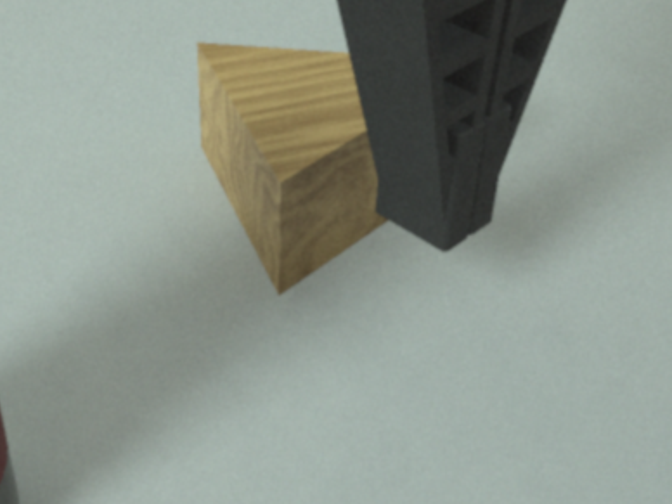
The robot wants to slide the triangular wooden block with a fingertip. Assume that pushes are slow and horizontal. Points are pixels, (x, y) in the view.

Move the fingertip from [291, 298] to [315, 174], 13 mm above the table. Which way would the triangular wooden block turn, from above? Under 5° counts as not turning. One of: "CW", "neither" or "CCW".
CW
